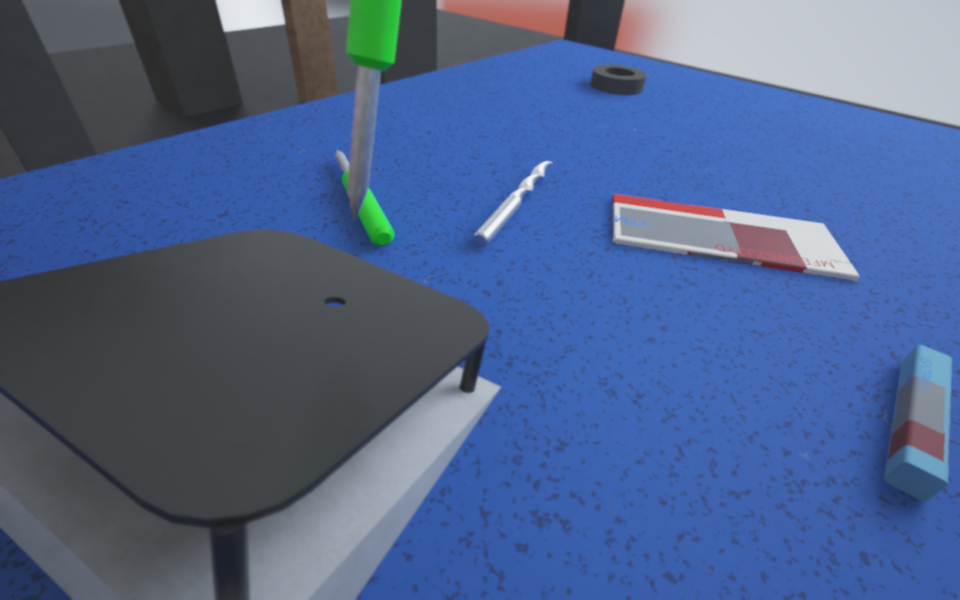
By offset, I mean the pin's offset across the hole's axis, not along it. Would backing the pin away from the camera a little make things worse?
Yes
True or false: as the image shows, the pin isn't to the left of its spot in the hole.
True
